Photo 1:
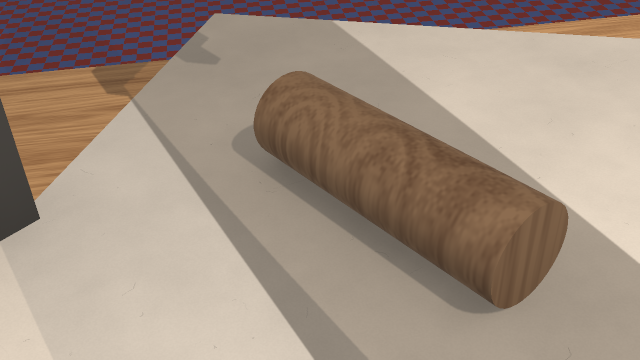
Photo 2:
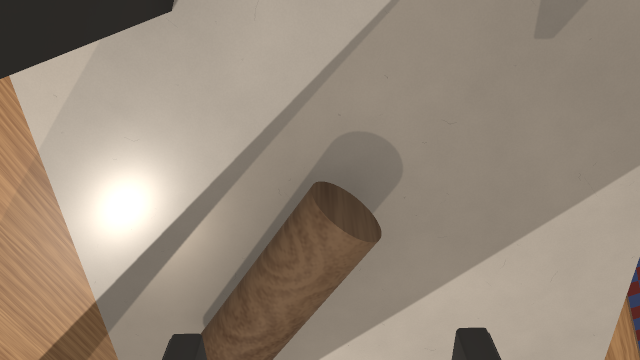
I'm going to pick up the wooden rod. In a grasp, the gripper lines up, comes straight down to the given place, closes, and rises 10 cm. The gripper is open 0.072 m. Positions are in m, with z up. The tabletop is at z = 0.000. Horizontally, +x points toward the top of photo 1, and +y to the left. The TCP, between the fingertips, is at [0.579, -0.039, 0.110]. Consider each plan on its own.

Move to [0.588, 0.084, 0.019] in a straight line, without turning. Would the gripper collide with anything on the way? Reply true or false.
true

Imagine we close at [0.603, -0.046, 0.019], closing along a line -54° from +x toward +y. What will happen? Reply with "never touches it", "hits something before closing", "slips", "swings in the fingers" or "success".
never touches it

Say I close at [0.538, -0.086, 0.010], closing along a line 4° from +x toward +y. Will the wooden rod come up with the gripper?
No.

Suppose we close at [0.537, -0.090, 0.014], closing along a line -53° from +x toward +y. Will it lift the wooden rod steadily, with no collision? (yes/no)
yes

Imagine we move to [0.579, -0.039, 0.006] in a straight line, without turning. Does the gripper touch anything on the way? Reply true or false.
false

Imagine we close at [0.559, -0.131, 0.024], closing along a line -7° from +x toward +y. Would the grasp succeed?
No

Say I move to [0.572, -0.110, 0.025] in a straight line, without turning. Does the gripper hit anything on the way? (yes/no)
yes

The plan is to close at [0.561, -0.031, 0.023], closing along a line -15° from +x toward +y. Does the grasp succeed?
No

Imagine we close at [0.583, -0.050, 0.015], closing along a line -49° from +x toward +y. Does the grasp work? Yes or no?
Yes
